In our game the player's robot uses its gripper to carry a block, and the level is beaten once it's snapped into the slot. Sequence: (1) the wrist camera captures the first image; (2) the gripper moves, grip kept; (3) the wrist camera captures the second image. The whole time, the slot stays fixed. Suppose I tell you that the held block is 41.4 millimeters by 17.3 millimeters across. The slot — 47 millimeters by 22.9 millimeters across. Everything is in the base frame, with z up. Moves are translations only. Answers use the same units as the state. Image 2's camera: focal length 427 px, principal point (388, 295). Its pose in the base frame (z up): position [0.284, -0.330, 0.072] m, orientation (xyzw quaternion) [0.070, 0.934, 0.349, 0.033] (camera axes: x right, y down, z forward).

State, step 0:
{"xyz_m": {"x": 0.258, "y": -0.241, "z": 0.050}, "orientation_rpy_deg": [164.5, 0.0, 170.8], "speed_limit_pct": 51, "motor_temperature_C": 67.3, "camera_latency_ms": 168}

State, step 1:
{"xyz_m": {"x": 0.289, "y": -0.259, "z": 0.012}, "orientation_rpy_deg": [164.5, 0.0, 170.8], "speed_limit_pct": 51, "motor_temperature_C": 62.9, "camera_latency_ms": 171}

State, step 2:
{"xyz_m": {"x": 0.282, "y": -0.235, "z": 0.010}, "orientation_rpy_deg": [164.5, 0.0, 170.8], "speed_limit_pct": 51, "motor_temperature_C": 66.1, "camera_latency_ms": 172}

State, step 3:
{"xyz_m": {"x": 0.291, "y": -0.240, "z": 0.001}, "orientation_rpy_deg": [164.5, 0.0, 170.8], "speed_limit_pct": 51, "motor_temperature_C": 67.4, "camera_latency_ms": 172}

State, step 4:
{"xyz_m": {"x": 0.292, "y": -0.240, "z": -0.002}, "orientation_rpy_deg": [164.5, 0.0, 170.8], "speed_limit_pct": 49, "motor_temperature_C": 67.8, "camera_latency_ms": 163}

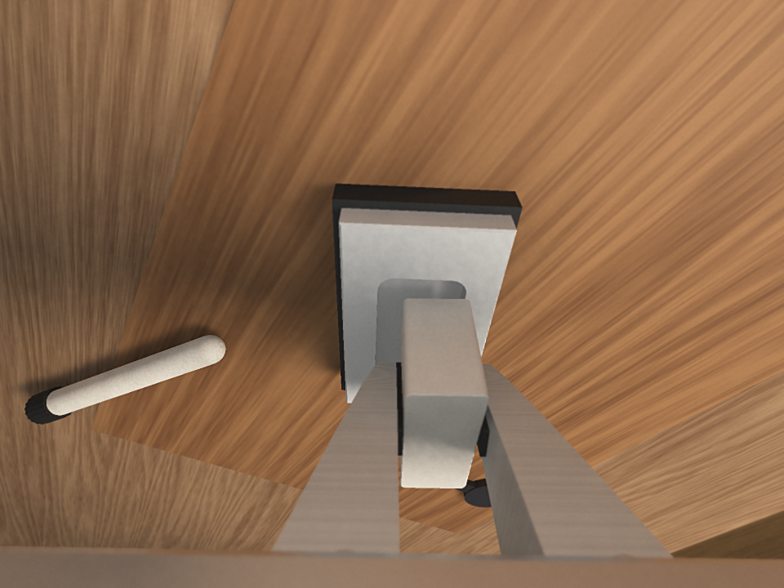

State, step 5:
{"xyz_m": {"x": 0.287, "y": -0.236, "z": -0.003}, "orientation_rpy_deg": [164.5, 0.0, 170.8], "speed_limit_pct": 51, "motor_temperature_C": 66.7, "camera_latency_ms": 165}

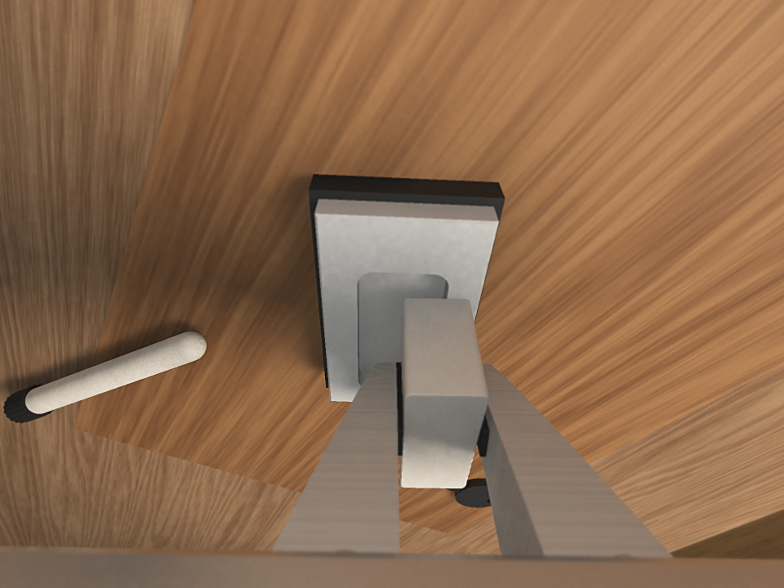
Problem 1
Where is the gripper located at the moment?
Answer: {"x": 0.287, "y": -0.236, "z": -0.003}

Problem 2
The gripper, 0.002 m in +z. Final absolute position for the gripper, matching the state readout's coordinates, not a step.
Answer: {"x": 0.287, "y": -0.236, "z": -0.001}

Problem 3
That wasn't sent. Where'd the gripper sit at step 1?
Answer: {"x": 0.289, "y": -0.259, "z": 0.012}
